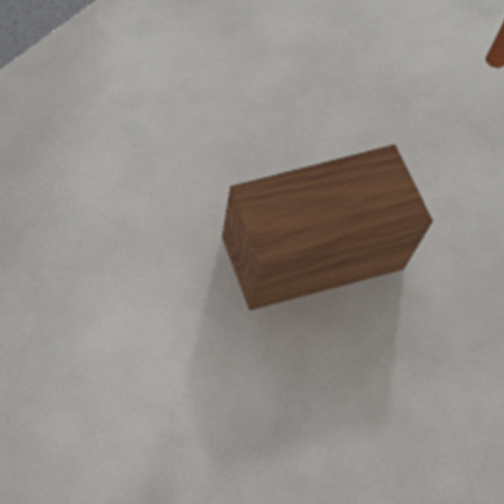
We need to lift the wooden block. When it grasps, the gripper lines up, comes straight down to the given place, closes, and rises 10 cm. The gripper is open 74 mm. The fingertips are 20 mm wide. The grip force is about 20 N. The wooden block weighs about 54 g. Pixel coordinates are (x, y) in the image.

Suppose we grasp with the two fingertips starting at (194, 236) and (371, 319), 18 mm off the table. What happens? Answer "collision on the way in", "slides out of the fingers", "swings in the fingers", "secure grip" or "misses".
slides out of the fingers
